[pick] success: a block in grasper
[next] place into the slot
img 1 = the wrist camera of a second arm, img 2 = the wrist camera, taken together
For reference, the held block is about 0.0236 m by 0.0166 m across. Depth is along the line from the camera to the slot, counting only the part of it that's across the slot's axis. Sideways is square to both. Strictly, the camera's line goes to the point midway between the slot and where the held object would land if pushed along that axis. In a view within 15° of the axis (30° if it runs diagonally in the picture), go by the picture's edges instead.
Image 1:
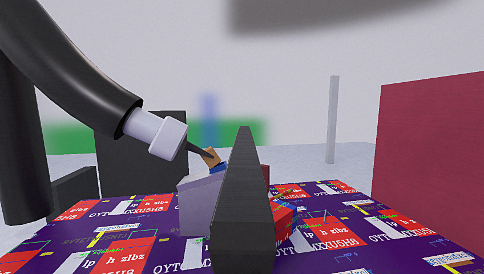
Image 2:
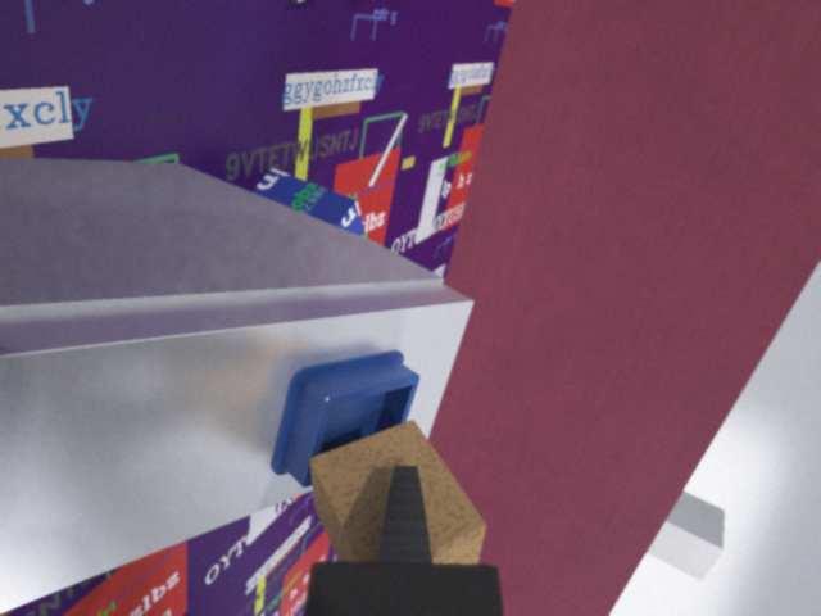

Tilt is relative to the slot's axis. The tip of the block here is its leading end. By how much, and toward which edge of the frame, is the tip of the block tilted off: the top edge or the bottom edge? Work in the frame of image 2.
16° toward the top edge

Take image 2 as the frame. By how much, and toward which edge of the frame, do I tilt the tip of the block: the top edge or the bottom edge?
16° toward the bottom edge

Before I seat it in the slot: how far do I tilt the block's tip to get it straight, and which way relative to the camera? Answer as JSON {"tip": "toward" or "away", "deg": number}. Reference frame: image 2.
{"tip": "toward", "deg": 6}

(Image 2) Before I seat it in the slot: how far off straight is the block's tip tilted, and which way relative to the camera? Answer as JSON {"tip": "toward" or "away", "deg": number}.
{"tip": "away", "deg": 6}

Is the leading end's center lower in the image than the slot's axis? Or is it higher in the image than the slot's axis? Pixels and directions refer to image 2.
Lower

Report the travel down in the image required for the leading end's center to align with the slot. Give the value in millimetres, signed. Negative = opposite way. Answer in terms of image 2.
-6

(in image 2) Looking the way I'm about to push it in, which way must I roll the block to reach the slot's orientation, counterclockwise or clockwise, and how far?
Clockwise, 21°.

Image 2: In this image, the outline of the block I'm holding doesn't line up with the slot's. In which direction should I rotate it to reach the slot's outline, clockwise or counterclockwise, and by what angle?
Clockwise, 21°.
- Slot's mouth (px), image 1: (217, 164)
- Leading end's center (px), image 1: (215, 164)
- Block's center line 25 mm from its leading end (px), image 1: (207, 152)
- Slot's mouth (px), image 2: (365, 429)
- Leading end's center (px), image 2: (362, 460)
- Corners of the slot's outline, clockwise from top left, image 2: (331, 406), (413, 384), (393, 448), (312, 478)
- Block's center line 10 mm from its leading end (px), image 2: (382, 496)
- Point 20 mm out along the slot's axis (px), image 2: (430, 483)
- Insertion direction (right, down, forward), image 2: [-0.69, -0.42, 0.59]
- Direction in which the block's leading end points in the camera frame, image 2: [-0.46, -0.55, 0.70]
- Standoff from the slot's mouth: 4 mm
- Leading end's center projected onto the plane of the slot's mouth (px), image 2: (351, 451)
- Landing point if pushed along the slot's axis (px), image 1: (215, 165)
